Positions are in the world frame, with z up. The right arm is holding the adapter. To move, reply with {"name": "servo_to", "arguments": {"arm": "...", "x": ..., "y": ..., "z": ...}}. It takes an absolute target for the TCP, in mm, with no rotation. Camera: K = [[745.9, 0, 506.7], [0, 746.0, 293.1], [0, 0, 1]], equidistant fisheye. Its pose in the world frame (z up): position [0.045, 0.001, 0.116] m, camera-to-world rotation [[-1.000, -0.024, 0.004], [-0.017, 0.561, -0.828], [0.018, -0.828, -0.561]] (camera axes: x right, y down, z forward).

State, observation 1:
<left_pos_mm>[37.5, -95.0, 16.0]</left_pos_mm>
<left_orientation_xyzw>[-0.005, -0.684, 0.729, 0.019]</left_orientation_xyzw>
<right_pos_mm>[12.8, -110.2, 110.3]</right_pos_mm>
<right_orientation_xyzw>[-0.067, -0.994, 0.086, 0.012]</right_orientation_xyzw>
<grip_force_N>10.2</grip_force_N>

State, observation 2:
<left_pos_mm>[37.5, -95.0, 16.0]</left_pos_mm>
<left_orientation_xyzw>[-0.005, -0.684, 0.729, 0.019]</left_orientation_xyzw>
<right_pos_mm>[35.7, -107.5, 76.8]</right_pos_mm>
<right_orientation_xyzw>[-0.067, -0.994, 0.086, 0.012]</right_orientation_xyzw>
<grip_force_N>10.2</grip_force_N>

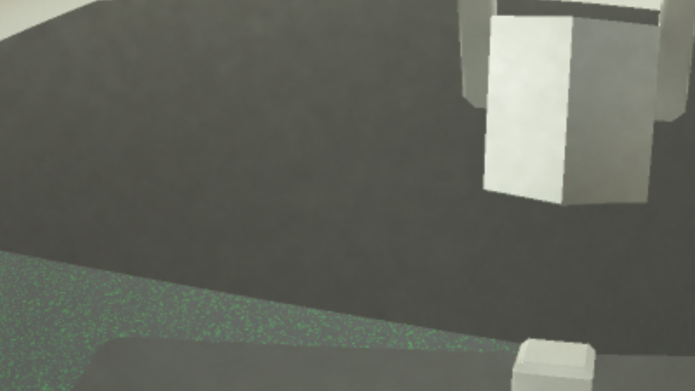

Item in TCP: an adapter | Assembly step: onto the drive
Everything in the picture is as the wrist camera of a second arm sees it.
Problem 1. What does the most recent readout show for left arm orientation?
[-0.005, -0.684, 0.729, 0.019]
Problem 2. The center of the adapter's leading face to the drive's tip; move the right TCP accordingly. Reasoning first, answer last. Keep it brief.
Now at [35.7, -107.5, 76.8]
Move by [0.7, 7.4, -25.7]
x: 35.7 + 0.7 = 36.4
y: -107.5 + 7.4 = -100.1
z: 76.8 - 25.7 = 51.1
=> {"name": "servo_to", "arguments": {"arm": "right", "x": 36.4, "y": -100.1, "z": 51.1}}
